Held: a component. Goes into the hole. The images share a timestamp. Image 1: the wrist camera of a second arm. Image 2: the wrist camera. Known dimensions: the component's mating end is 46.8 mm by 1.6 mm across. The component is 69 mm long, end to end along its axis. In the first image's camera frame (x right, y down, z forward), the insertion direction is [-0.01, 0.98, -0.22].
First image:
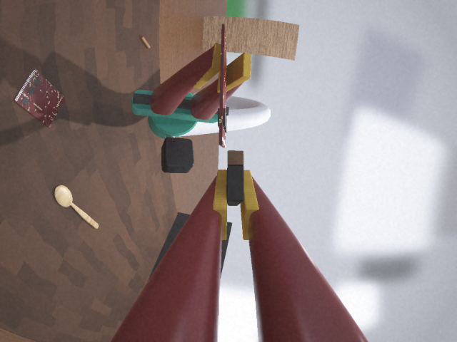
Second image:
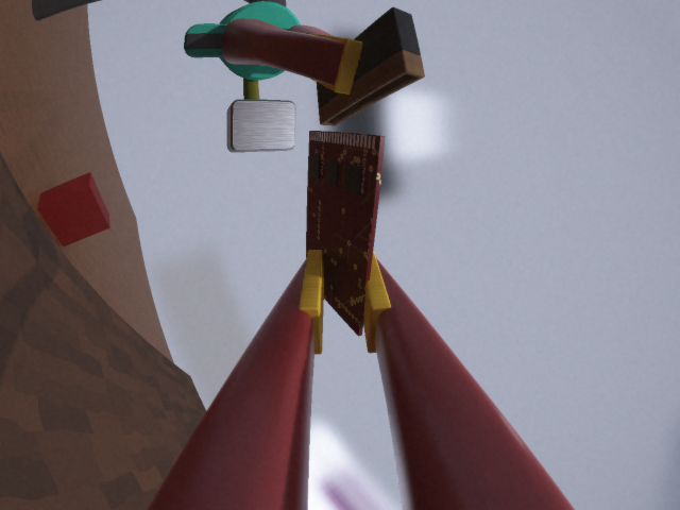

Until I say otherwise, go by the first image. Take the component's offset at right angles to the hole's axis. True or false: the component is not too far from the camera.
True
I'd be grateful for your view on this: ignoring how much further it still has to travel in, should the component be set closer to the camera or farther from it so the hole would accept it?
farther
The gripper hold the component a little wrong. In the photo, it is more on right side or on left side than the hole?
Left side
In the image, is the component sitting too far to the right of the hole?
No
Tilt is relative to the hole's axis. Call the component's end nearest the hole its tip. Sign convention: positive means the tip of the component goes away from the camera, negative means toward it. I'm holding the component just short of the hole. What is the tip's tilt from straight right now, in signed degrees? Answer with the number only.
18
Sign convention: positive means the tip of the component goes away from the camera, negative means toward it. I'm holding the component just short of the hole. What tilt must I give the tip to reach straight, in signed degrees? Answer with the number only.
-18
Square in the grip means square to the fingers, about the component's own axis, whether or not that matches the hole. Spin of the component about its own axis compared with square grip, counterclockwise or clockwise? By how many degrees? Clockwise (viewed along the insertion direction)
Clockwise, 28°
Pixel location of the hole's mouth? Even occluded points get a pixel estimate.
(233, 164)
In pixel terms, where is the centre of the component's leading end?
(222, 146)
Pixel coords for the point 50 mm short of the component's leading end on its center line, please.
(224, 68)
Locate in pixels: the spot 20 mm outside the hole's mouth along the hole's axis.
(233, 134)
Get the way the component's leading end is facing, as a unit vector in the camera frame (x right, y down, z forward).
[-0.01, 1.00, 0.09]
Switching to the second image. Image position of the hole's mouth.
(362, 103)
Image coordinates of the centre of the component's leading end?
(339, 132)
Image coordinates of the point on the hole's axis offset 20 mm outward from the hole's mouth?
(368, 159)
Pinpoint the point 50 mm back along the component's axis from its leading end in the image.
(332, 264)
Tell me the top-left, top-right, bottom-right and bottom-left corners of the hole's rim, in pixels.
(325, 124), (406, 75), (416, 78), (333, 124)
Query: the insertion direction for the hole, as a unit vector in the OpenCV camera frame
[-0.09, -0.98, -0.16]
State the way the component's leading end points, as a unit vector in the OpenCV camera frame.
[0.06, -0.90, -0.43]
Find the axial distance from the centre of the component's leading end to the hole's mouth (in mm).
9 mm
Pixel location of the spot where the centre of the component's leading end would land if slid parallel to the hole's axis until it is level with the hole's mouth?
(337, 107)
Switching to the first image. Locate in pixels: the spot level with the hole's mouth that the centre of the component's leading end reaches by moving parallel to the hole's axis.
(222, 161)
